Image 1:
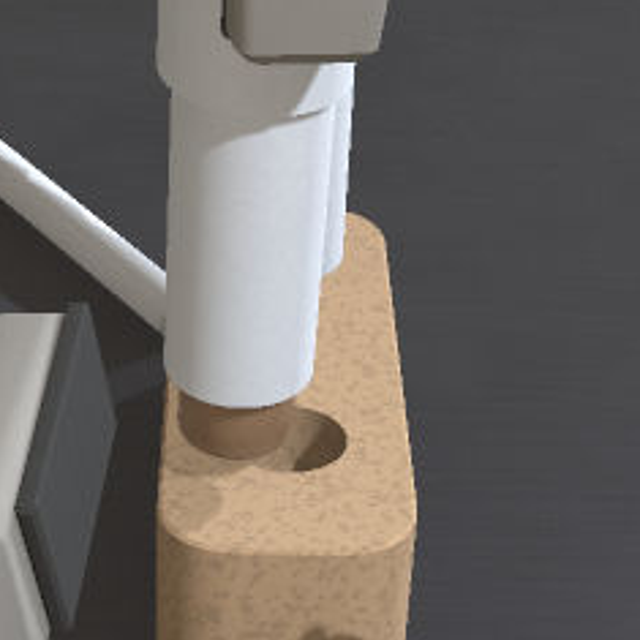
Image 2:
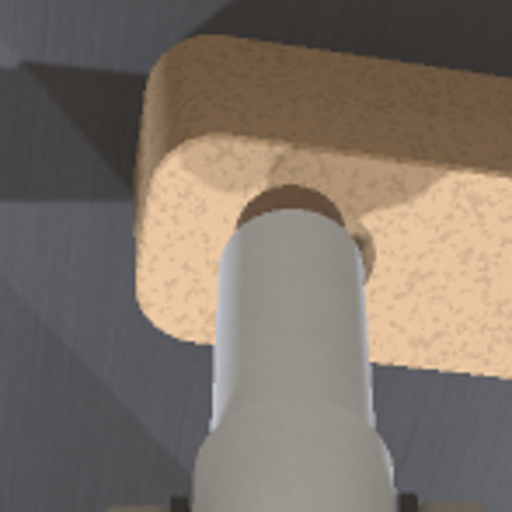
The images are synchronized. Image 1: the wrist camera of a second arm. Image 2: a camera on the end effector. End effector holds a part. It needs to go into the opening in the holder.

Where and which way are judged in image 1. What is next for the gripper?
Swing the part's tail end 4° away from the camera, pivoting on its tip. Shift the part 5.4 mm right and 4.7 mm away from the camera. Then slide it straight in.
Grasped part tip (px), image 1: [235, 425]
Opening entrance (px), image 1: [287, 438]
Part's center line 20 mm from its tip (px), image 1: [244, 258]
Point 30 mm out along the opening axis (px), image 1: [300, 179]
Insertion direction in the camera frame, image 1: [-0.11, 0.83, 0.54]
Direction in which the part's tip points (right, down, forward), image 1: [-0.13, 0.79, 0.59]
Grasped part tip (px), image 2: [290, 231]
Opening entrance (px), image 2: [318, 259]
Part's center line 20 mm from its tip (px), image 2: [291, 344]
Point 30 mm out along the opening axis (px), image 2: [346, 429]
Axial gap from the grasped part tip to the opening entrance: 4.4 mm
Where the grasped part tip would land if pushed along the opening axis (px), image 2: [287, 210]
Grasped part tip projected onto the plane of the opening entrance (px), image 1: [234, 461]
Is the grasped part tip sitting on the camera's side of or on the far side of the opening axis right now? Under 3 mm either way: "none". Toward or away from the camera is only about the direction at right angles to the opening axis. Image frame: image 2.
Camera's side
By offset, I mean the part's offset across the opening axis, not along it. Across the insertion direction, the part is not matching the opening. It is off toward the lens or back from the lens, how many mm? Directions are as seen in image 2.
Toward the lens, 6.7 mm.
